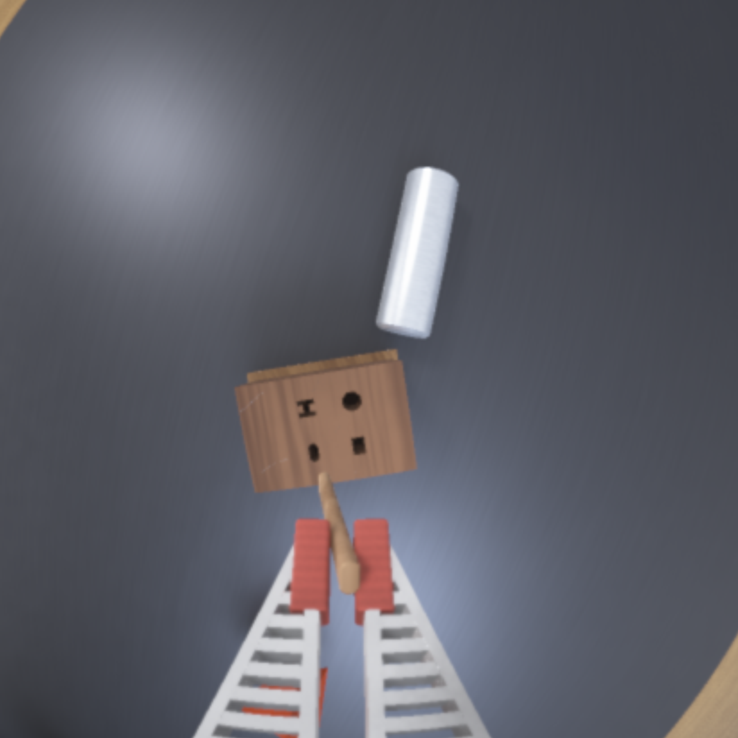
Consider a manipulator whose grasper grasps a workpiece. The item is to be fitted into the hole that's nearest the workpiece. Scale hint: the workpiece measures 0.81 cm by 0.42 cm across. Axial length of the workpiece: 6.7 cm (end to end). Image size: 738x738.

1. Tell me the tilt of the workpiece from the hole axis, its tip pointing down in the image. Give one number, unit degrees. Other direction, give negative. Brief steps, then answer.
Tip at (324, 482)
50 mm back along its center line: (340, 543)
If it were straight, that would be at (315, 545)
The difference has a component of 2.3 px up in the image
At about 3.65 px/mm, that's 2.3 / 3.65 = 0.6 mm
Its tail end leans asin(0.6 / 50) = 1° that way, so its tip points down in the image
Answer: 1
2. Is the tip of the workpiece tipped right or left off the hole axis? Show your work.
Tip at (324, 482)
50 mm back along its center line: (340, 543)
If it were straight, that would be at (315, 545)
The difference has a component of 24.5 px right
At about 4.19 px/mm, that's 24.5 / 4.19 = 5.8 mm
Its tail end leans asin(5.8 / 50) = 7° that way, so its tip points left
Answer: left
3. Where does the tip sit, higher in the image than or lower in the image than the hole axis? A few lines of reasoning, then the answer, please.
Tip at (324, 482), hole at (314, 452)
Gap along the axis ≈ 35.7 mm
Pushed straight in, it lands at (327, 457)
Its miss has a component of 5.0 px down in the image
Scale that way ≈ 2.21 px/mm
Offset = 5.0 / 2.21 = 2.3 mm
Answer: lower
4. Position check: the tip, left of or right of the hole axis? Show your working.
Tip at (324, 482), hole at (314, 452)
Gap along the axis ≈ 35.7 mm
Pushed straight in, it lands at (327, 457)
Its miss has a component of 13.5 px right
Scale that way ≈ 2.29 px/mm
Offset = 13.5 / 2.29 = 5.9 mm
Answer: right
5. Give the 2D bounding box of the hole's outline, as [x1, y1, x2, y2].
[308, 443, 319, 461]
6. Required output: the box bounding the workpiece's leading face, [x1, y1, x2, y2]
[318, 472, 330, 493]
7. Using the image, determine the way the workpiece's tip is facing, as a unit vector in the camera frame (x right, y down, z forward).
[-0.12, -0.04, 0.99]
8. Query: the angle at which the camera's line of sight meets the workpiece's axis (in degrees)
18
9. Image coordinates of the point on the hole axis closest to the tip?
(307, 476)
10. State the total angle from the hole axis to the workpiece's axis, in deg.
7
